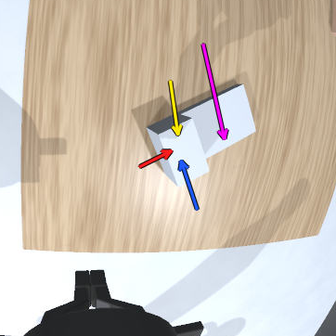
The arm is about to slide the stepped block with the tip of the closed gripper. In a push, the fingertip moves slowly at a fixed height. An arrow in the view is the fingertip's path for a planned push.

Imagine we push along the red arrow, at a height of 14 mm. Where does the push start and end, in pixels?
From (140, 166) to (170, 151)

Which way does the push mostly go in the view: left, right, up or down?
right

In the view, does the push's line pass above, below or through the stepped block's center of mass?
Through it

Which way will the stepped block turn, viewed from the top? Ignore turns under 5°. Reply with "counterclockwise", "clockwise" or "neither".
neither
